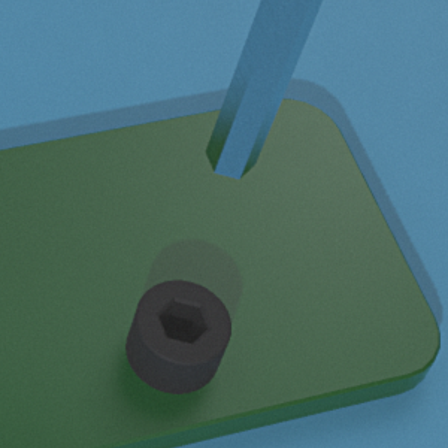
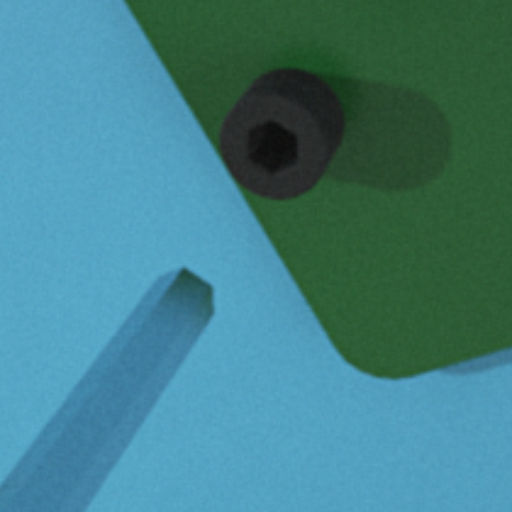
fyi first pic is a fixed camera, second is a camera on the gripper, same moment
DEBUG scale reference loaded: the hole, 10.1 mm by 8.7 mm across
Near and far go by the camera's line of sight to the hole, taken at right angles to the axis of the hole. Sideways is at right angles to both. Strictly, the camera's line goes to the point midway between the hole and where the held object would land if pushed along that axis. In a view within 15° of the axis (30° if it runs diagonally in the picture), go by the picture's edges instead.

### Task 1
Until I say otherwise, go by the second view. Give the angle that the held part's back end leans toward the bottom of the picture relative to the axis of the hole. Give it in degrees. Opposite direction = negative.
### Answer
1
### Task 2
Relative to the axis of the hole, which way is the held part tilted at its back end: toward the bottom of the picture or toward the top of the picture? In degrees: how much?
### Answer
down, 1 degree
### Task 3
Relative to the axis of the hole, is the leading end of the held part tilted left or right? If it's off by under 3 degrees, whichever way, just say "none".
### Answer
none
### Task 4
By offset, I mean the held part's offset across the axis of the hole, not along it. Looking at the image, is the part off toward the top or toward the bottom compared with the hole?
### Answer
It's off toward the top of the image.
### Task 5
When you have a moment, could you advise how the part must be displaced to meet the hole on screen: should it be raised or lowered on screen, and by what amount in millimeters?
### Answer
Lowered, 2.1 mm
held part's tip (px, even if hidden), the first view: (229, 160)
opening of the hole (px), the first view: (183, 320)
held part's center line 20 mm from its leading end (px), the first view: (255, 94)
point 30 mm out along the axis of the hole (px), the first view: (214, 238)
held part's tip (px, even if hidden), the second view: (187, 293)
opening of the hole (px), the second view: (271, 149)
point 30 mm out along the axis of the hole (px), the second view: (214, 233)
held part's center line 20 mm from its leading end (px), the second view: (128, 377)
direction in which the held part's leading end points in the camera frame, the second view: [0.38, -0.60, 0.70]
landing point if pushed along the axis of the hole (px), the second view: (290, 140)
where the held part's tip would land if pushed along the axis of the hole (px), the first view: (177, 305)
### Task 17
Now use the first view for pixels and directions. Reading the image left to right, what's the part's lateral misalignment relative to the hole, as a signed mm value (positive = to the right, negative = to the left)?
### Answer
-2.3 mm
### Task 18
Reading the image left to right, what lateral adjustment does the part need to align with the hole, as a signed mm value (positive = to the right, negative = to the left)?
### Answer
+2.3 mm
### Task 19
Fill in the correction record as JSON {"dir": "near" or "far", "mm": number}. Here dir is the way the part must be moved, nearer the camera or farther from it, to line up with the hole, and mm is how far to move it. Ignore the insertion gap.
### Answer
{"dir": "near", "mm": 3.0}
